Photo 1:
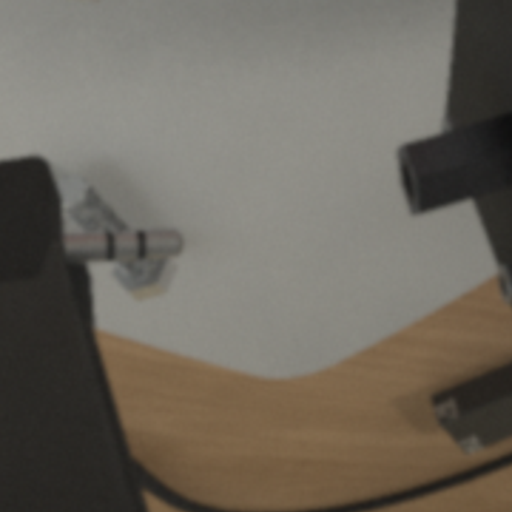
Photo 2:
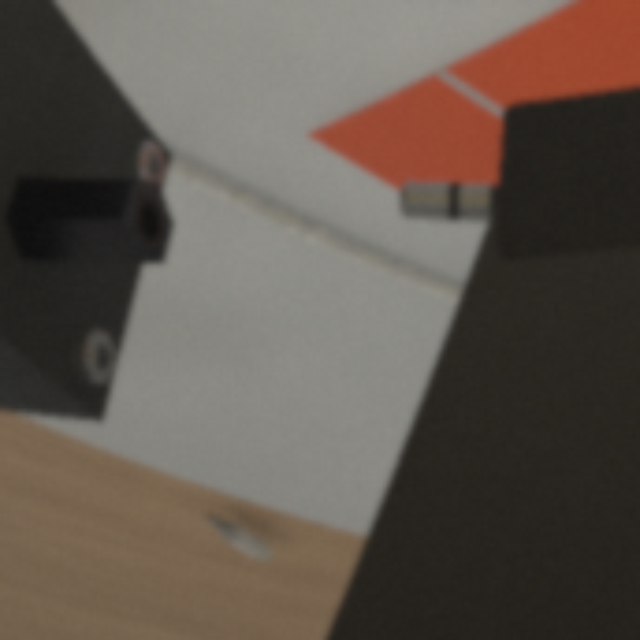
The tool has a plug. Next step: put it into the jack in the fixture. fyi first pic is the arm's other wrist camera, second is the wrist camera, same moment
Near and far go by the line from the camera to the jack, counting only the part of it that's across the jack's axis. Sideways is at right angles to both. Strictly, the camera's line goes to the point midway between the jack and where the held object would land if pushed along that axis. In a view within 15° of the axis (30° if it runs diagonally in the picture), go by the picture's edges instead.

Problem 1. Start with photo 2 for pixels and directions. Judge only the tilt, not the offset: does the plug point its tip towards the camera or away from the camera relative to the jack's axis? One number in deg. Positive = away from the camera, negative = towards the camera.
-11
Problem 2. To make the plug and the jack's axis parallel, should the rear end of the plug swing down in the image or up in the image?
Up
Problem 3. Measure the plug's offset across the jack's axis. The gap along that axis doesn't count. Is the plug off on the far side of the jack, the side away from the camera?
No
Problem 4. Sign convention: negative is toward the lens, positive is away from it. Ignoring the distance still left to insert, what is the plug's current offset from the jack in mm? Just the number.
-2
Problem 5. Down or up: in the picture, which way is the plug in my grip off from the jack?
up
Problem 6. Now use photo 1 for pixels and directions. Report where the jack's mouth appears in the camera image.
(407, 180)
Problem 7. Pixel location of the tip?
(181, 242)
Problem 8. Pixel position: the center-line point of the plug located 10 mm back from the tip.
(93, 247)
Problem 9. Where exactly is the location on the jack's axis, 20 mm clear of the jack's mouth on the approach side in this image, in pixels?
(235, 222)
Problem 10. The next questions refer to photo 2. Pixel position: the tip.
(401, 200)
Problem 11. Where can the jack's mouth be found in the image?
(149, 222)
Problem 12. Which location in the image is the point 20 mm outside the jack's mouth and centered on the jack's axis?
(342, 216)
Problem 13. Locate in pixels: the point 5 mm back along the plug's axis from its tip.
(459, 202)
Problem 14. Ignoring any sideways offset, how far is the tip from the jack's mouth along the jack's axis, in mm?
26 mm
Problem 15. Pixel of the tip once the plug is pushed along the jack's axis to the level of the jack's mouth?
(138, 209)
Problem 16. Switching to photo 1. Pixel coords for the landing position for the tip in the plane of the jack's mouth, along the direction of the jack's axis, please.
(406, 190)
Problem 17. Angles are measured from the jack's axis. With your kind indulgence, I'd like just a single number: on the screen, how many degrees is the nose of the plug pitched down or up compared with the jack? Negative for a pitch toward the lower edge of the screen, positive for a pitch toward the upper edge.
-7°
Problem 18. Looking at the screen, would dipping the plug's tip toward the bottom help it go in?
No
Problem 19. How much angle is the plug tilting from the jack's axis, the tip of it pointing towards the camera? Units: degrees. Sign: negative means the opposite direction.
-12
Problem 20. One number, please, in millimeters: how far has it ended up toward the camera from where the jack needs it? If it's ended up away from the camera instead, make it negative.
-2 mm
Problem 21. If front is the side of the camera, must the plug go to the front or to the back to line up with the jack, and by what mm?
To the front, 2 mm.
